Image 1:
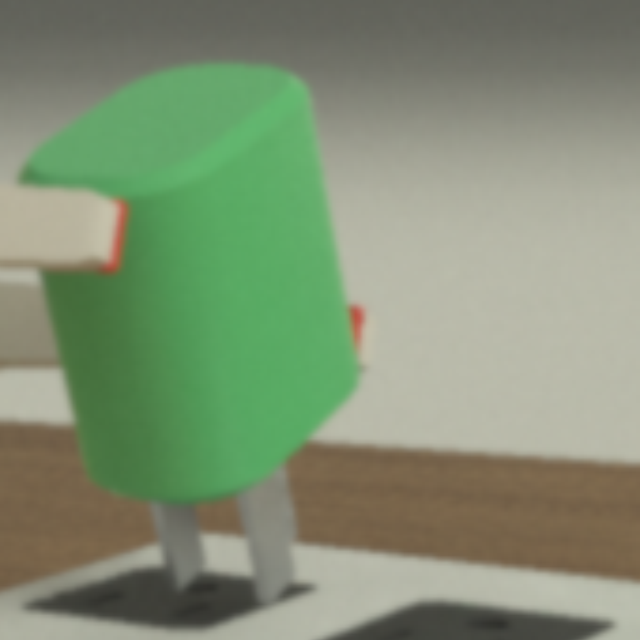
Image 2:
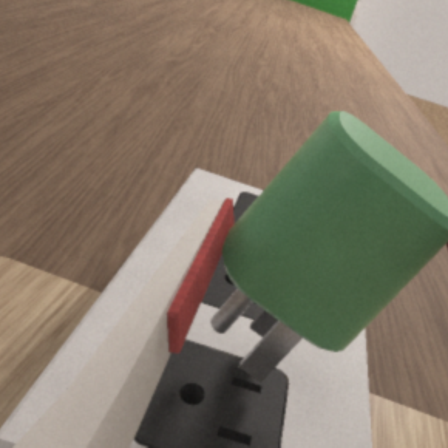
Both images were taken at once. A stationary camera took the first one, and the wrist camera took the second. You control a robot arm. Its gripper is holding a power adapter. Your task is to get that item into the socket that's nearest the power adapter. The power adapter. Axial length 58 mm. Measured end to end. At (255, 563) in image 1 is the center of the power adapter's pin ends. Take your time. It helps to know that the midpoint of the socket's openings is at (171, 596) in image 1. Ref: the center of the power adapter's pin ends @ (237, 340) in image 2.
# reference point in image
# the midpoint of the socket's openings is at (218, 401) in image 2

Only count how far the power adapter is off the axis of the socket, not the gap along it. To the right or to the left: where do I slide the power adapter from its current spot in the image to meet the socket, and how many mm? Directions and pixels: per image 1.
To the left, 10.2 mm
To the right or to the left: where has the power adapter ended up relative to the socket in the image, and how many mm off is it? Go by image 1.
To the right, 10.2 mm
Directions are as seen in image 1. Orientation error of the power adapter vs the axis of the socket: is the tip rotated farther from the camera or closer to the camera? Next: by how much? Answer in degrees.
Farther, 17.3°
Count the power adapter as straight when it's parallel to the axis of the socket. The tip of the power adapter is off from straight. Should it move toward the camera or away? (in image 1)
toward
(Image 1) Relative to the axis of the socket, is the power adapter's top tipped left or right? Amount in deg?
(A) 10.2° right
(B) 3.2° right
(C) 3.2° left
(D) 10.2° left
D
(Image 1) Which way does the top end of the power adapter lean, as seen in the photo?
Left
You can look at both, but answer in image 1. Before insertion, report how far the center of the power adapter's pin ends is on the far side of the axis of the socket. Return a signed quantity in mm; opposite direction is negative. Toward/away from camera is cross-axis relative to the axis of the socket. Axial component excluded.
-6.7
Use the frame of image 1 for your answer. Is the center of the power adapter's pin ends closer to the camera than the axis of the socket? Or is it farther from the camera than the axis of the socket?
Closer
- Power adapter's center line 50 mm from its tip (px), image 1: (175, 183)
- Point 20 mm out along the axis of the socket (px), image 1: (169, 436)
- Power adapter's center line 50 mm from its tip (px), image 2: (374, 189)
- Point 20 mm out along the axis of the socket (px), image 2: (246, 326)
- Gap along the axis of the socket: 5.4 mm
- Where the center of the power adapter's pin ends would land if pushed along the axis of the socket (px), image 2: (230, 358)
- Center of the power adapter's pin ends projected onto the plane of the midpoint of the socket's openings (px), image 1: (255, 607)
